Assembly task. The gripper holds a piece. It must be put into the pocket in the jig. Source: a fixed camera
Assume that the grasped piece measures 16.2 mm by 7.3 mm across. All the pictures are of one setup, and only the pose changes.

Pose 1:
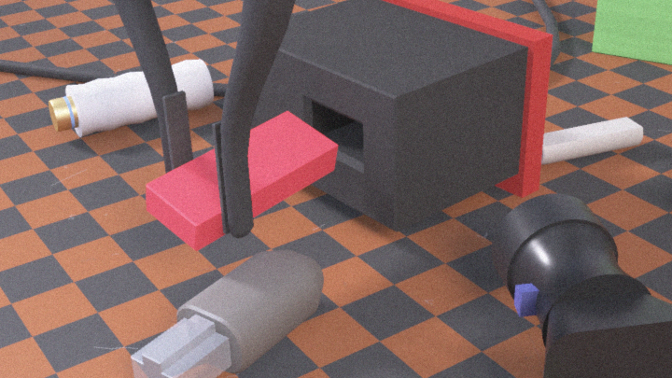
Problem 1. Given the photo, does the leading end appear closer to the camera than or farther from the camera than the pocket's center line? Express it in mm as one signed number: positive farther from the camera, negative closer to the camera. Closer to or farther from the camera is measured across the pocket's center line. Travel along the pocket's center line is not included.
0
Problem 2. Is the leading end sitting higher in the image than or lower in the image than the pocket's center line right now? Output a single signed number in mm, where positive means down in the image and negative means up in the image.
0
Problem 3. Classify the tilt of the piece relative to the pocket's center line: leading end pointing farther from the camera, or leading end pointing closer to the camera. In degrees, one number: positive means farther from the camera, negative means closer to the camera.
4.7
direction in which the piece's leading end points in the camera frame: [0.69, -0.43, 0.58]

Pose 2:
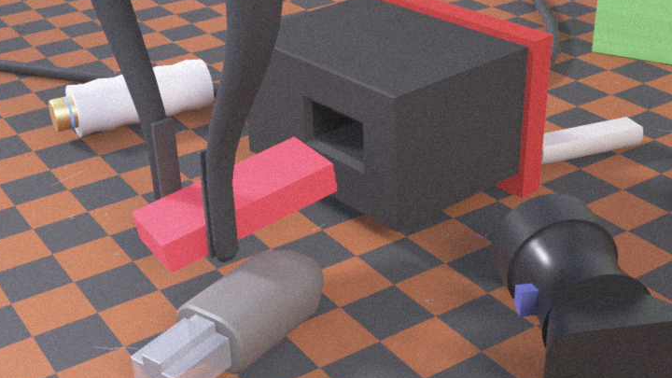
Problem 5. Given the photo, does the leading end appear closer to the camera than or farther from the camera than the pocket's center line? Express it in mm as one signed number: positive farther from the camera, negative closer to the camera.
-3
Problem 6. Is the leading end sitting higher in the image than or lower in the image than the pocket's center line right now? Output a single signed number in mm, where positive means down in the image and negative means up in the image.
5
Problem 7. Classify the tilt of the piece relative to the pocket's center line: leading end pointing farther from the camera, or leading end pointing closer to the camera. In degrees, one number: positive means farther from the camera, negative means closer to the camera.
-10.6
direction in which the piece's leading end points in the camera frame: [0.83, -0.42, 0.35]

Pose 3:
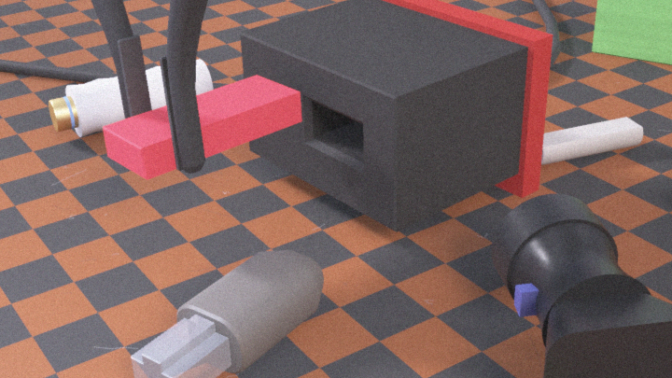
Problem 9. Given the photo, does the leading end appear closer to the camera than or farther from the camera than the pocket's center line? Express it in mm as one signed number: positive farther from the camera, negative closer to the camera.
5
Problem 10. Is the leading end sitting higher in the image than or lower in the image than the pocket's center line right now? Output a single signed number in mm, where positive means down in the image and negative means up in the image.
-12
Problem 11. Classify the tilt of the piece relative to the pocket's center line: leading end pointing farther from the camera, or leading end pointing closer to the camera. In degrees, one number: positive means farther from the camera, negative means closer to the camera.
1.2
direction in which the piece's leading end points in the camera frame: [0.76, -0.35, 0.54]

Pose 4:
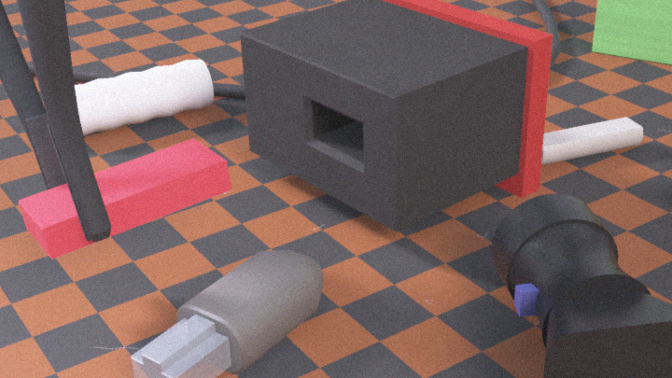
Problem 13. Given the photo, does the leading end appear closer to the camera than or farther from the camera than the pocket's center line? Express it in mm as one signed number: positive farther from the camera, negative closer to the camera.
8
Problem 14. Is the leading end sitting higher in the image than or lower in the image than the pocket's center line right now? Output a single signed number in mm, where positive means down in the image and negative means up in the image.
-3
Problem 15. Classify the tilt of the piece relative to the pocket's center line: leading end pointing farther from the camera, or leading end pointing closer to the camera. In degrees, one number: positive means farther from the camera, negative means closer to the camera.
-7.1
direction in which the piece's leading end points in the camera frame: [0.84, -0.35, 0.42]

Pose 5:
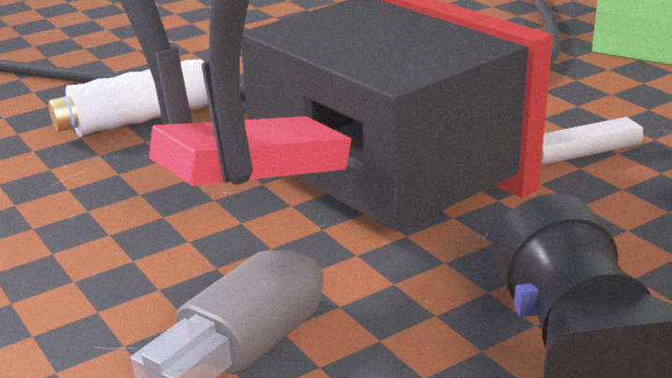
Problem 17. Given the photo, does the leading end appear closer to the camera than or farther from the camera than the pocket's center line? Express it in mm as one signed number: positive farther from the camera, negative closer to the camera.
-2
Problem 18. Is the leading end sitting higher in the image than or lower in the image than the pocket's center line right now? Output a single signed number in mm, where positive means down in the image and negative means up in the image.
1
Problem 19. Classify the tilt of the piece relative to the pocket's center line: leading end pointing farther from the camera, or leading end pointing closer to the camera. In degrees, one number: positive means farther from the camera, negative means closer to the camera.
8.3
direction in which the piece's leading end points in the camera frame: [0.76, -0.12, 0.64]

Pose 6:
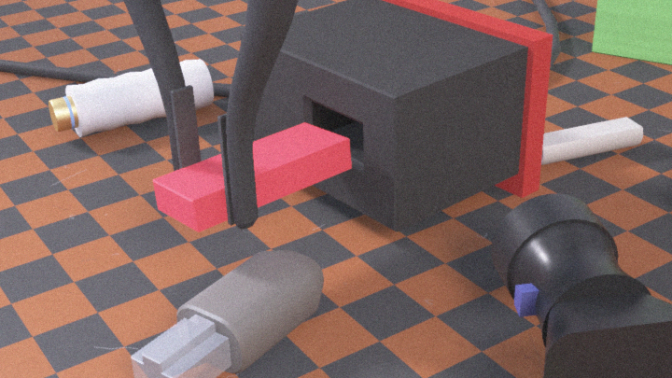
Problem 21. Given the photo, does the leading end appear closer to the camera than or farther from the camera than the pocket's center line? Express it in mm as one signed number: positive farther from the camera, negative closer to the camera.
-1
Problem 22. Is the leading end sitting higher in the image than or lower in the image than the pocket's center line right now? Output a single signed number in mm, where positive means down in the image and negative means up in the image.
2
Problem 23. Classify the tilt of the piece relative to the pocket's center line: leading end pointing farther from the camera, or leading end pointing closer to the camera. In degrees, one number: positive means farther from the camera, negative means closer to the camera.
0.0
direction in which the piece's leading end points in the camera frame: [0.78, -0.35, 0.52]

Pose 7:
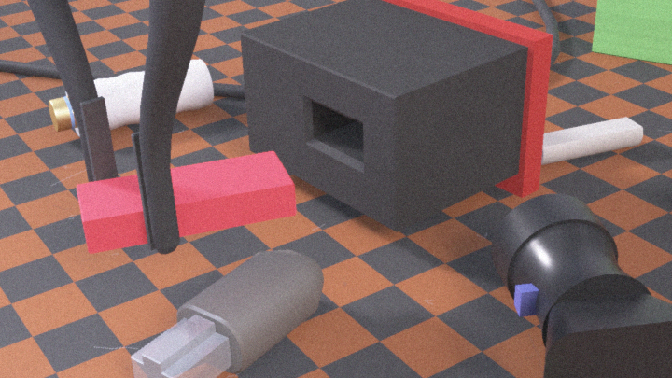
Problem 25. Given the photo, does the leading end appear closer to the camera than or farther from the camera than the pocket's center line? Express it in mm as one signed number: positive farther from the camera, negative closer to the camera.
-14
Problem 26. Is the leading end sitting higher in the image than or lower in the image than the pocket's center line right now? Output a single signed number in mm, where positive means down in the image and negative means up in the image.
6
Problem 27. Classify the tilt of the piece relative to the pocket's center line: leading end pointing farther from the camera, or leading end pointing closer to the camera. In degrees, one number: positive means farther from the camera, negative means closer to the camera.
-19.3
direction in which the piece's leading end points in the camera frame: [0.96, -0.18, 0.22]

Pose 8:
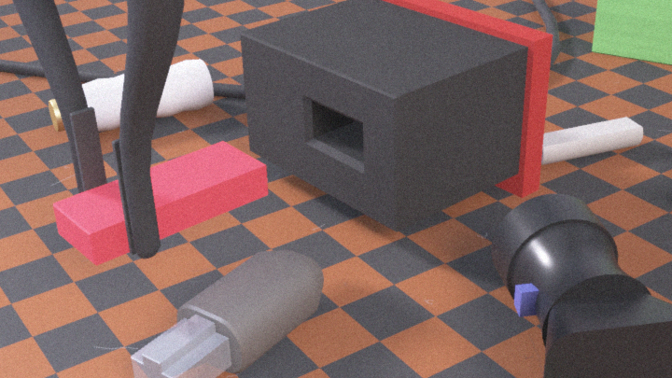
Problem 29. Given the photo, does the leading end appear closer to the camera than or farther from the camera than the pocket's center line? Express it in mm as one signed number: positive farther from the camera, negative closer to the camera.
0
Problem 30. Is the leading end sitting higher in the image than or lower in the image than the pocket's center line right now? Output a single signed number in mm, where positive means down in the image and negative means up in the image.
0
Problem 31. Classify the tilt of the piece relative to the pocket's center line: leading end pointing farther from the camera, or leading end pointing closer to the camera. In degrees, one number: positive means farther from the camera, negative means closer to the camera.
0.0
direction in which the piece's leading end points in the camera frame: [0.78, -0.35, 0.52]
